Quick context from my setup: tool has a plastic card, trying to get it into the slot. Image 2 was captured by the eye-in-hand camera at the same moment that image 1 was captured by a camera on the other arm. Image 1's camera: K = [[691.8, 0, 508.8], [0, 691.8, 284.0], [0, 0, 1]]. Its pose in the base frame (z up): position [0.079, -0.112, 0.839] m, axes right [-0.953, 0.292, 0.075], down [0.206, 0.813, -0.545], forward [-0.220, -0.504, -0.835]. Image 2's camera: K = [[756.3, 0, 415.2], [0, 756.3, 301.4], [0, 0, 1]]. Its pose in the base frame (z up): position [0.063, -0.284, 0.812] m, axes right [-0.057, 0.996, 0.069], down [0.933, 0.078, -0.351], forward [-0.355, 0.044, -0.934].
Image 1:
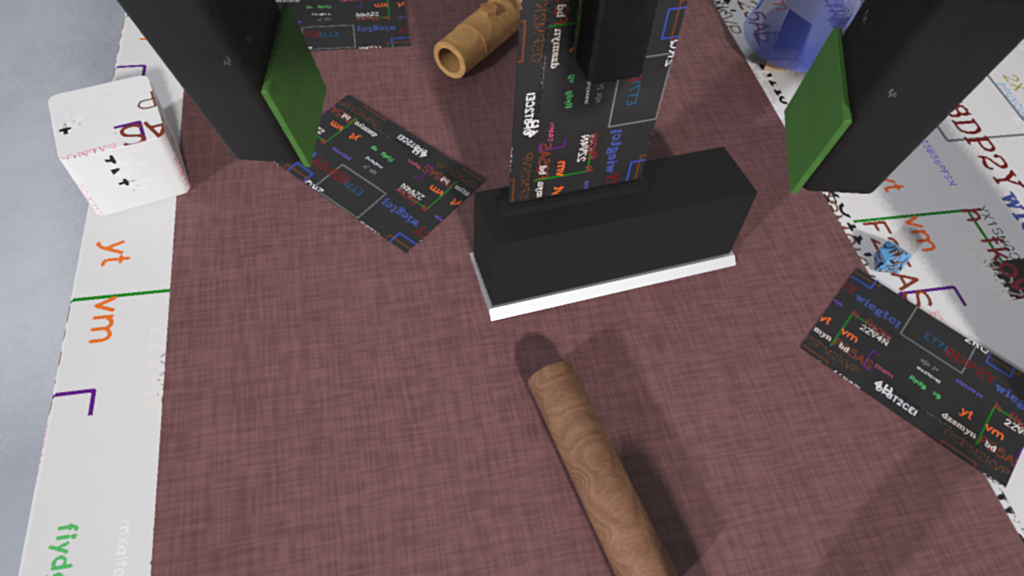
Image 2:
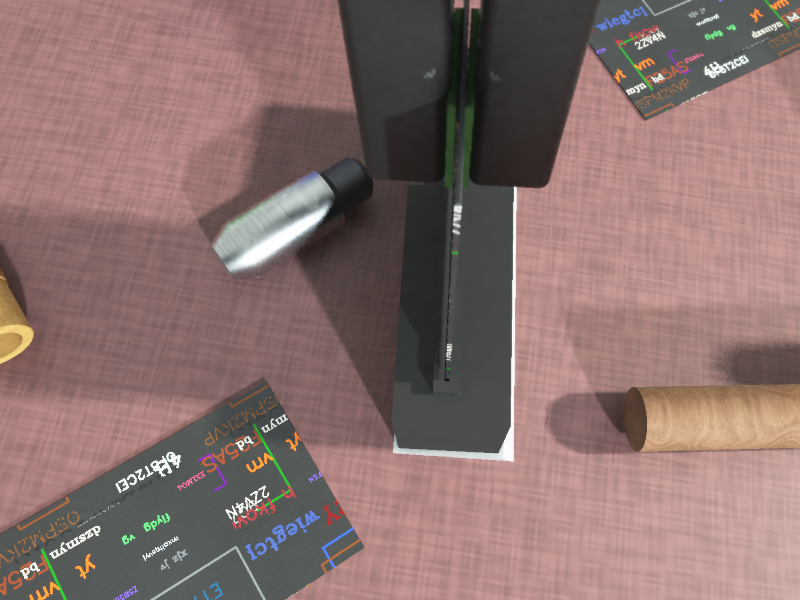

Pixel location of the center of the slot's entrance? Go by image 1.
[575, 191]

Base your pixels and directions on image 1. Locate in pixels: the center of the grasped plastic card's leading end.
[575, 189]

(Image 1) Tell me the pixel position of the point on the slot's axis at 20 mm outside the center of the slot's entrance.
[581, 151]

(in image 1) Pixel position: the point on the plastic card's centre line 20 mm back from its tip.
[582, 149]

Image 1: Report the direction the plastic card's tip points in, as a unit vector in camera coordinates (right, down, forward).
[-0.05, 0.62, 0.79]

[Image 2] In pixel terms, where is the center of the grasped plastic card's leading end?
[451, 273]

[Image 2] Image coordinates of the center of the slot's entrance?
[451, 275]

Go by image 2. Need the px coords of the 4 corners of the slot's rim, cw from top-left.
[453, 183], [457, 184], [449, 376], [444, 376]

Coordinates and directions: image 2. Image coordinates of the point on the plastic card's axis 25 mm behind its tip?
[454, 228]

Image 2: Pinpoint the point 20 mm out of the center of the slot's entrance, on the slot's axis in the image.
[453, 241]

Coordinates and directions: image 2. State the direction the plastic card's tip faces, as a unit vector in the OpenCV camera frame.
[0.02, 0.36, 0.93]

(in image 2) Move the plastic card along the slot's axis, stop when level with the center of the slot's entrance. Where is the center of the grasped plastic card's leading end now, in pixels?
[451, 275]

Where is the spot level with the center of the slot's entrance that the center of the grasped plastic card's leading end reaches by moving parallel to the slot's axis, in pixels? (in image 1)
[575, 191]

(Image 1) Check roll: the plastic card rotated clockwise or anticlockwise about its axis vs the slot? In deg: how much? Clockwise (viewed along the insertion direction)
0°

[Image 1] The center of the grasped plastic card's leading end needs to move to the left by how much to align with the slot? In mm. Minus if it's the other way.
0.1

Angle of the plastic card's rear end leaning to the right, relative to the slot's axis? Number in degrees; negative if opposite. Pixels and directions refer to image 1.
0

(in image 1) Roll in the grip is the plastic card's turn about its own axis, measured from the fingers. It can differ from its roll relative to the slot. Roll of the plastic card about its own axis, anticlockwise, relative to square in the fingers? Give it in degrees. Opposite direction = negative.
1
